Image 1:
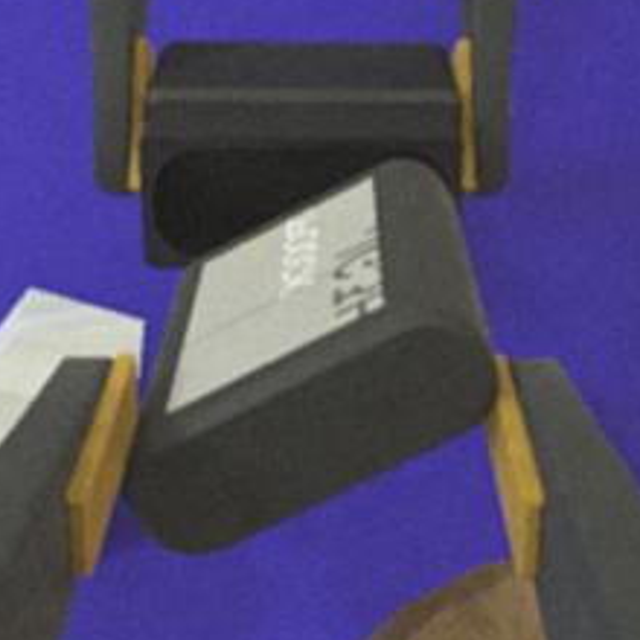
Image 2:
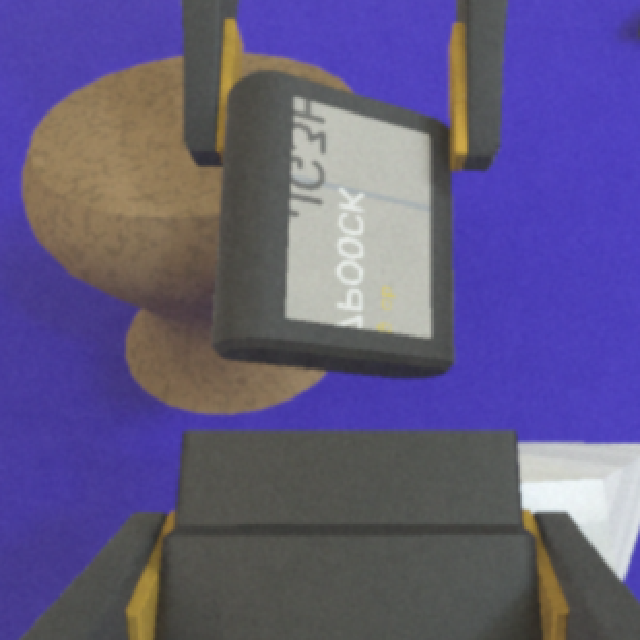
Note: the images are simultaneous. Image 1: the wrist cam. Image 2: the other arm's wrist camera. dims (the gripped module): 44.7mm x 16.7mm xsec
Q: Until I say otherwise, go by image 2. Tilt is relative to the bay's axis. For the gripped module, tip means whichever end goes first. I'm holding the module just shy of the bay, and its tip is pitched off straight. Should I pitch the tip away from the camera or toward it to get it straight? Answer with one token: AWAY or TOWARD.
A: TOWARD
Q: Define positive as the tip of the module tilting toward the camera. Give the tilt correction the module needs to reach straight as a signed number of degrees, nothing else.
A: 7
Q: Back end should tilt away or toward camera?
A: away
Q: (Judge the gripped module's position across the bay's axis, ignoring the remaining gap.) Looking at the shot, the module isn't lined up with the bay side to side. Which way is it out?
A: Left
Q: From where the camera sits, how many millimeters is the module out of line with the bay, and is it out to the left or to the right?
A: 2.4 mm, to the left
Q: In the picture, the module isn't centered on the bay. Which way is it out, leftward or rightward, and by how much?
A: Leftward, 2.4 mm
